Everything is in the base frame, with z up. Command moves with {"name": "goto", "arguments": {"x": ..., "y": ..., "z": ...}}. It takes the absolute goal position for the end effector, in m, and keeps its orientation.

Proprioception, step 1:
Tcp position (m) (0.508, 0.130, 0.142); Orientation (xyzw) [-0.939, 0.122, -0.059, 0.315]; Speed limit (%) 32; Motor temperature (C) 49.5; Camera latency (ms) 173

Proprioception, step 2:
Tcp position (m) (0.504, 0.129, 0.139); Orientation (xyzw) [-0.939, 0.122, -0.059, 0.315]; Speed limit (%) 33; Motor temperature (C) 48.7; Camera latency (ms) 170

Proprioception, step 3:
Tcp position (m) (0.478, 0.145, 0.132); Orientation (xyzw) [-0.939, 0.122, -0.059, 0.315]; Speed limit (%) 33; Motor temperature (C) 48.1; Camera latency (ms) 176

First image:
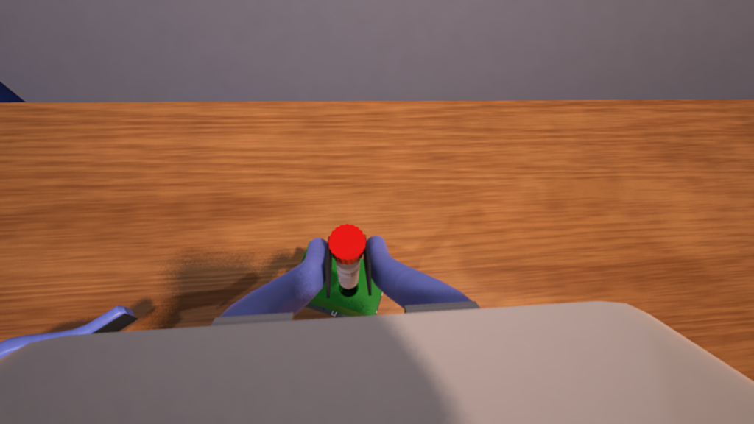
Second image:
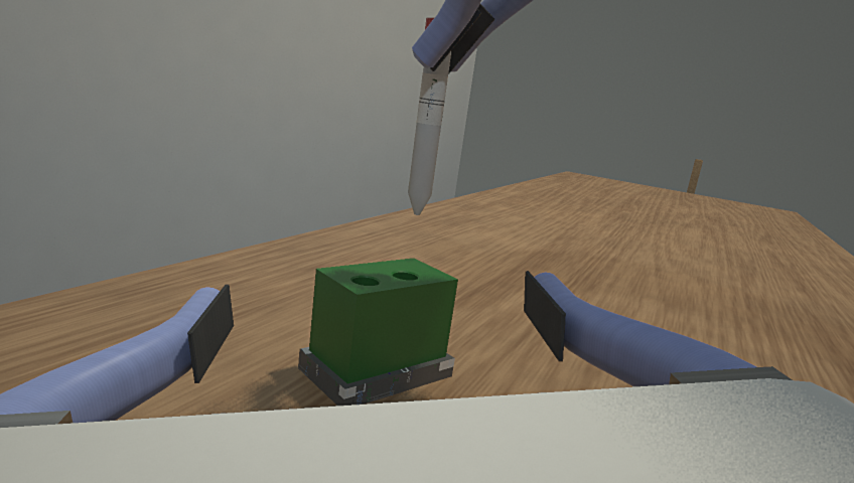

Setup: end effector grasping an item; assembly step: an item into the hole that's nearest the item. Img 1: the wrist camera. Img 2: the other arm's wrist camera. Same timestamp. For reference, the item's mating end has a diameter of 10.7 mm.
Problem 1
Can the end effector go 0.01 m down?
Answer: {"name": "goto", "arguments": {"x": 0.478, "y": 0.145, "z": 0.122}}

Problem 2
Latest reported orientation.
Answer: [-0.939, 0.122, -0.059, 0.315]

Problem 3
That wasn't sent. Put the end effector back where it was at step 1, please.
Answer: {"name": "goto", "arguments": {"x": 0.508, "y": 0.130, "z": 0.142}}
